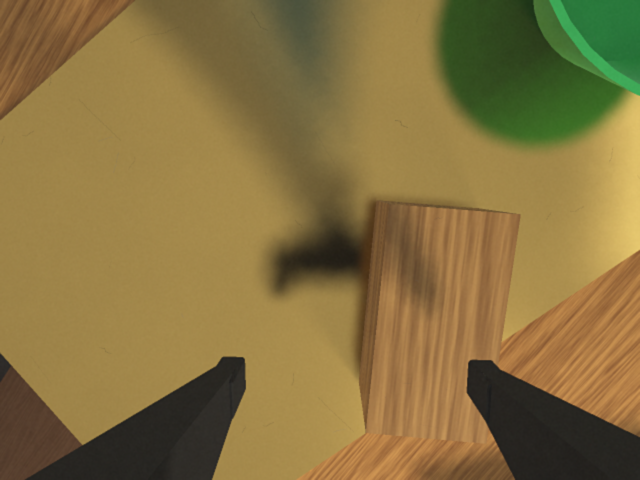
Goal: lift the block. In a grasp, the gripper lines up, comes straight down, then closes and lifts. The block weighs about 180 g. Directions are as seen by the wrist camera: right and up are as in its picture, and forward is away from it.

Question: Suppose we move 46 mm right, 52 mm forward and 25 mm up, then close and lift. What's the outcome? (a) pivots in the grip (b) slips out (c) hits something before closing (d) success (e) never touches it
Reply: d

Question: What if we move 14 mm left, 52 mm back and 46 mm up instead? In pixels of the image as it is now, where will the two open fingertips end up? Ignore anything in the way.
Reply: (160, 274) and (490, 276)

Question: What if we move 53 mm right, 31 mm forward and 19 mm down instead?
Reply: (364, 389) and (550, 392)

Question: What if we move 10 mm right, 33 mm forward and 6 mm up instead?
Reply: (278, 339) and (461, 341)
